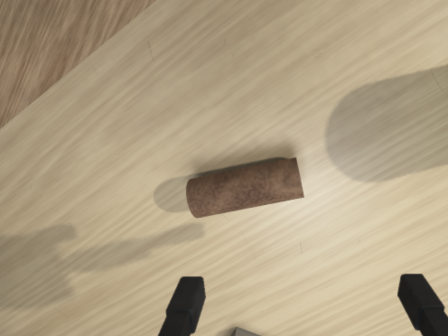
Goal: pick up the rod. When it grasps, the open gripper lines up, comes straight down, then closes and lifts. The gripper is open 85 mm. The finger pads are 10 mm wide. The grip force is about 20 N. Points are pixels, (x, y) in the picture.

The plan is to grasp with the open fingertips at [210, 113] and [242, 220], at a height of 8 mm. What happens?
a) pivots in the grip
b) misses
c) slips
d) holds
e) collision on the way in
d
